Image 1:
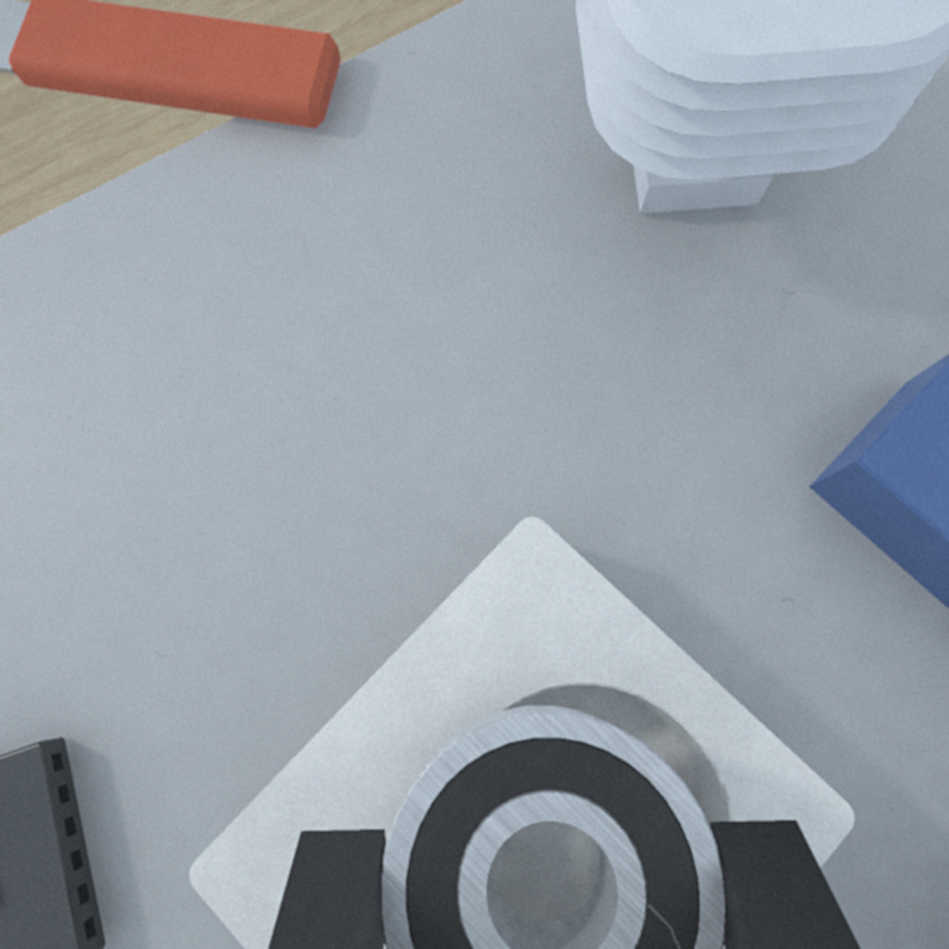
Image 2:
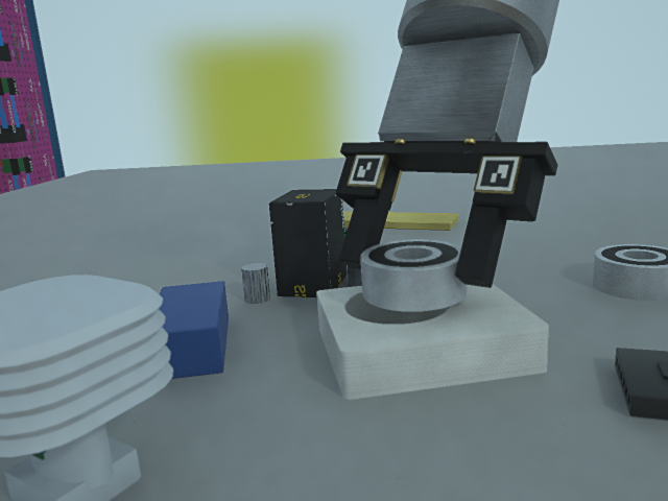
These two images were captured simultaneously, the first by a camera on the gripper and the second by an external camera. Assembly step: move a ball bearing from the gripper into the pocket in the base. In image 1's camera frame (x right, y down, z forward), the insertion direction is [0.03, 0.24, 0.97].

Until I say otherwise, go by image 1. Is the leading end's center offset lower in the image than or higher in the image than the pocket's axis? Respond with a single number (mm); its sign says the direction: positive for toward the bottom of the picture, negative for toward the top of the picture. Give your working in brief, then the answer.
Leading end at [543, 859], pocket at [589, 833]
Gap along the axis ≈ 6.2 mm
Pushed straight in, it lands at [541, 849]
Its miss has a component of 16.5 px toward the bottom of the picture
Scale that way ≈ 6.64 px/mm
Offset = 16.5 / 6.64 = 2.5 mm
=> 2.5
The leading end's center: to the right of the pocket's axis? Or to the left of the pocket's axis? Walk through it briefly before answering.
Leading end at [543, 859], pocket at [589, 833]
Gap along the axis ≈ 6.2 mm
Pushed straight in, it lands at [541, 849]
Its miss has a component of 48.6 px to the left
Scale that way ≈ 6.12 px/mm
Offset = 48.6 / 6.12 = 7.9 mm
=> left
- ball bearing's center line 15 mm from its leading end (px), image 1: [550, 886]
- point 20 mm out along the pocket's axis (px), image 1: [607, 866]
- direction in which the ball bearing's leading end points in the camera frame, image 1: [0.03, 0.25, 0.97]
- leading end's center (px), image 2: [414, 291]
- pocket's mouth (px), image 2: [396, 303]
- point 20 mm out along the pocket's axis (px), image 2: [394, 261]
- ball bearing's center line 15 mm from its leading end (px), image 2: [413, 259]
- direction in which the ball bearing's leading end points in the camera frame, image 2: [0.07, 0.96, 0.28]
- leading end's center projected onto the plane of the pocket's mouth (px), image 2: [414, 305]
